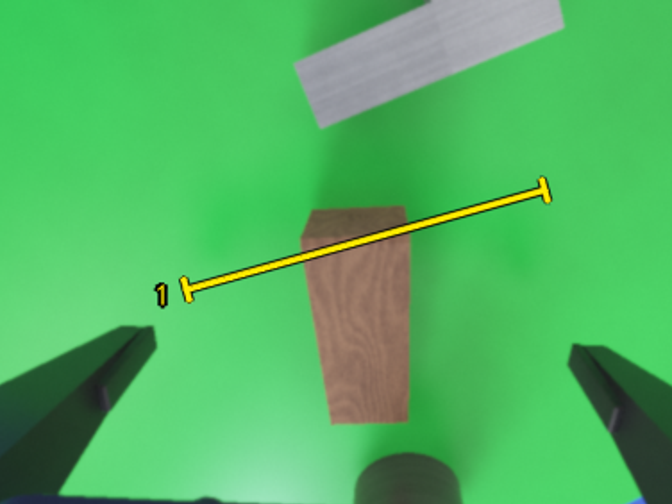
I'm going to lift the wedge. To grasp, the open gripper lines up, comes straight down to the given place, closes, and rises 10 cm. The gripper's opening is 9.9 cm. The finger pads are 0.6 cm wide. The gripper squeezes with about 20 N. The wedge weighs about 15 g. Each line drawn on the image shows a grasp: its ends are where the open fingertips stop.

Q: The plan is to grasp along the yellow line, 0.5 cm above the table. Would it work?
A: Yes.
